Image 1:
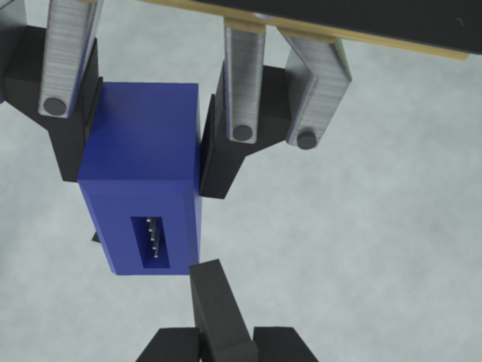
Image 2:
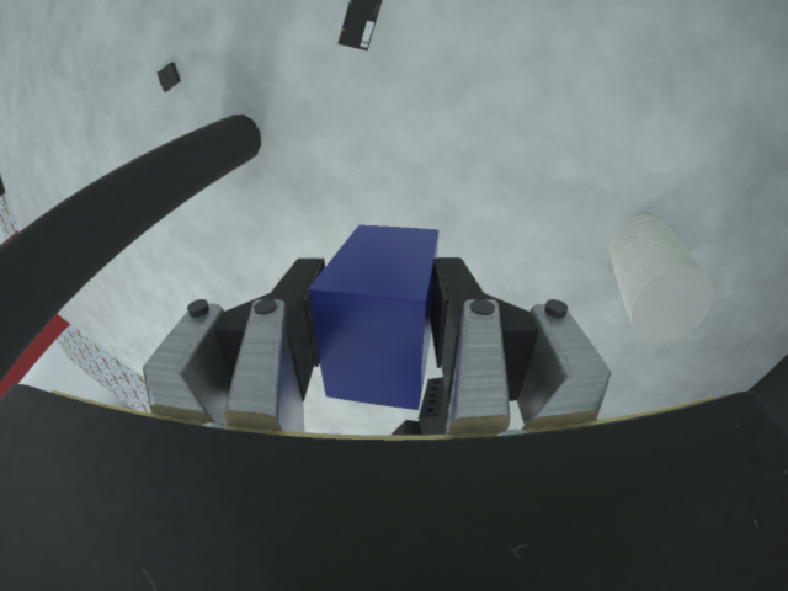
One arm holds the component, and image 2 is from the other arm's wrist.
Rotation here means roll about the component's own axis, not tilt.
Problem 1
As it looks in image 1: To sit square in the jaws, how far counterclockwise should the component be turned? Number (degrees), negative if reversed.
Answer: -2

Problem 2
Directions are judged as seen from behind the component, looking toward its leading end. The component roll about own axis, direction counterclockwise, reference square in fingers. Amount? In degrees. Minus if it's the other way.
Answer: 2

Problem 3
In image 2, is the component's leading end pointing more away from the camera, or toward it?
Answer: toward
